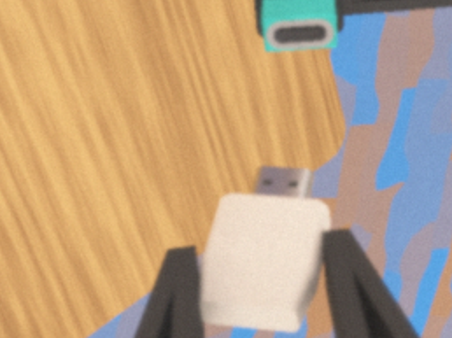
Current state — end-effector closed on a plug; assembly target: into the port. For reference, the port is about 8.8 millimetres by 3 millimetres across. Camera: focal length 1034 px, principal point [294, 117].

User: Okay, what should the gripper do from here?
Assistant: Swing the plug's tail end 11° right and 13° to the near side, pivoting on its leading end. Shift the plug 3 mm right and 7 mm to the near side. Then slide it straight in.
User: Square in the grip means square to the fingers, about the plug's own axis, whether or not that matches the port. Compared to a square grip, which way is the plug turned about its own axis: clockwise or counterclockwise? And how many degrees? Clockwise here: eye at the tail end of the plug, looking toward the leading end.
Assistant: 3° counterclockwise
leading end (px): [285, 172]
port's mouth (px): [300, 34]
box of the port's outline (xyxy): [273, 24, 326, 43]
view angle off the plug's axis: 48°
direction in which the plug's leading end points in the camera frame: [0.18, -0.69, 0.71]
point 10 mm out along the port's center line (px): [301, 63]
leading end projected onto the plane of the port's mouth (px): [284, 71]
